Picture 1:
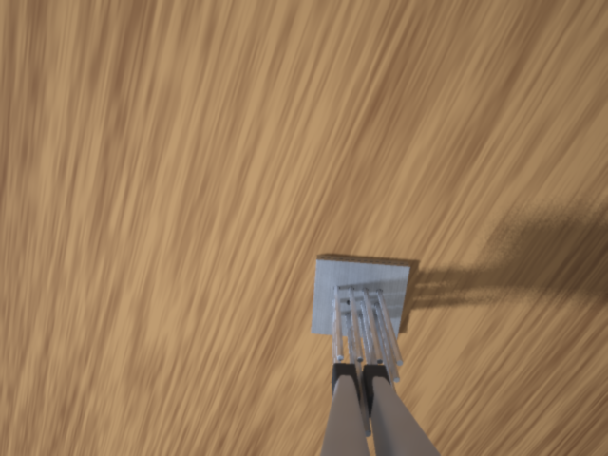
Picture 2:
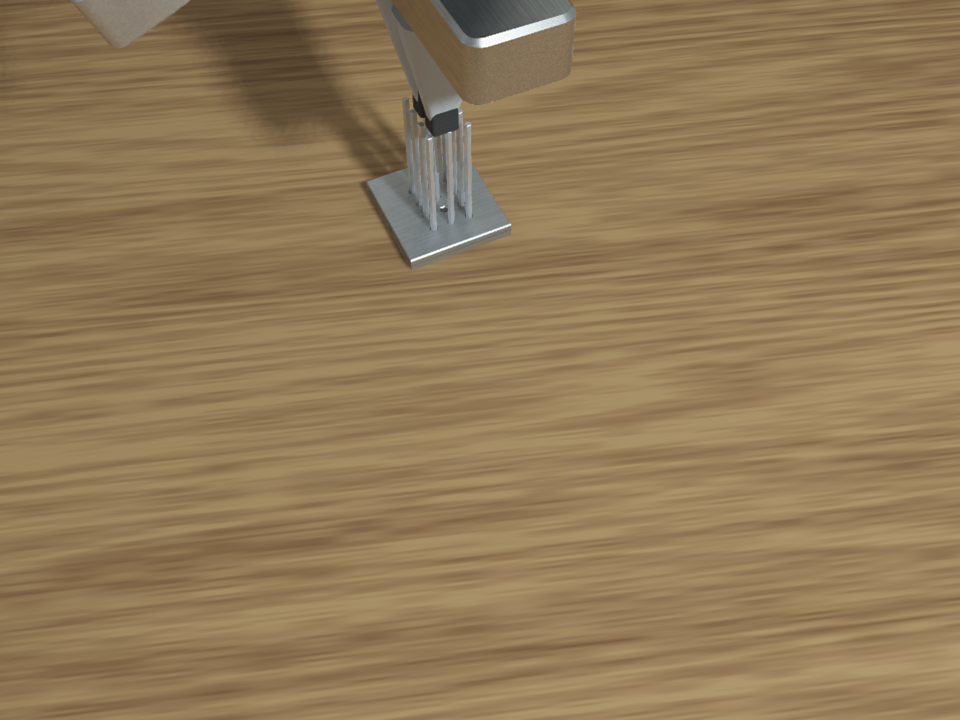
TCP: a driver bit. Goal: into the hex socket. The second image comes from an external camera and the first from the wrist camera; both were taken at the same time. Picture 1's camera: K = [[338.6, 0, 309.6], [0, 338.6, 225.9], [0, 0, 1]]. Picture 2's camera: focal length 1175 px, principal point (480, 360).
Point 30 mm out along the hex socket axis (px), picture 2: (442, 164)
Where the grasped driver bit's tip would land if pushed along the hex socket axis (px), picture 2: (441, 210)
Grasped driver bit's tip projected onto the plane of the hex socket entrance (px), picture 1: (349, 300)
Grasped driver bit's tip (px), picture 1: (352, 328)
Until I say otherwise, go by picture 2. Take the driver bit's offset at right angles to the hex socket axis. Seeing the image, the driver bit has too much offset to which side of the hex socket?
The left
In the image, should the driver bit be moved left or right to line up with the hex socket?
Right
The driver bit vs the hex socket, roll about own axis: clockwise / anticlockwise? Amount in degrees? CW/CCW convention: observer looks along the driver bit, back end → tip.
Can't tell exactly from this view: somewhere between 38° clockwise and 8° anticlockwise. A closer look or another angle would help.
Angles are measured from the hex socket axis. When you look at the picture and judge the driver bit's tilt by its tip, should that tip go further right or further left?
The tip should go further left.
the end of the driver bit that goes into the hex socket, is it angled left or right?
right
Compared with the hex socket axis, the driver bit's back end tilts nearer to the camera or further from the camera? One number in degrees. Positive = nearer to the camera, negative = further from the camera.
0
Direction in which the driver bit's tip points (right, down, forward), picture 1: [0.04, -0.30, 0.95]
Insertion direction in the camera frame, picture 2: [0.00, 0.56, 0.83]
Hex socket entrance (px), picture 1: (349, 302)
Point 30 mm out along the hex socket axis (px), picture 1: (353, 334)
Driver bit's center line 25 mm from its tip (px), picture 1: (357, 360)
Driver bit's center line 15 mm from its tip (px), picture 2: (437, 147)
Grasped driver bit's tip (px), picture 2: (440, 171)
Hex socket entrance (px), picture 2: (444, 209)
